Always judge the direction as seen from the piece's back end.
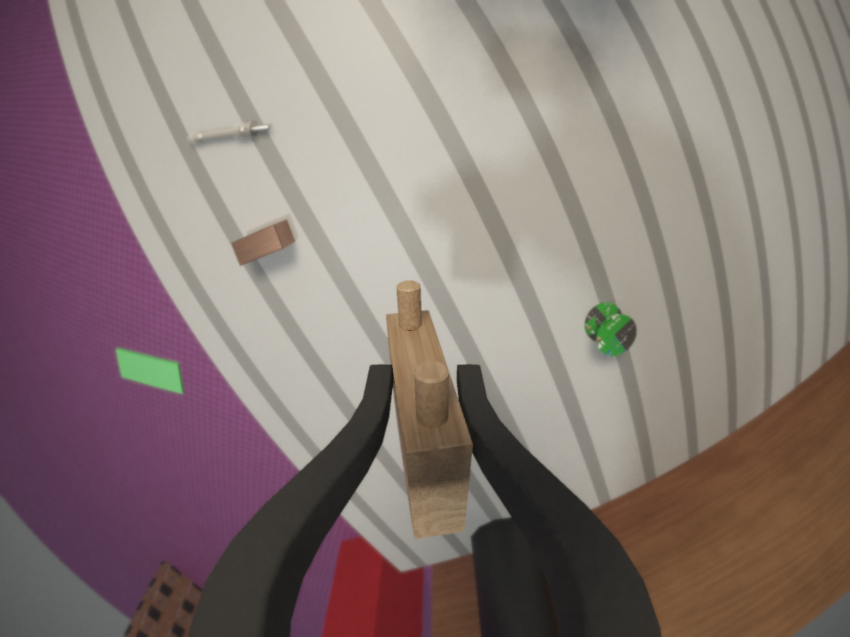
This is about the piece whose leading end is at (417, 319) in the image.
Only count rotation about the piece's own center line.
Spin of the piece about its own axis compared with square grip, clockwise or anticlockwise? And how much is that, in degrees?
Clockwise, 9 degrees

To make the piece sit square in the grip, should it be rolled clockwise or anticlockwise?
Anticlockwise
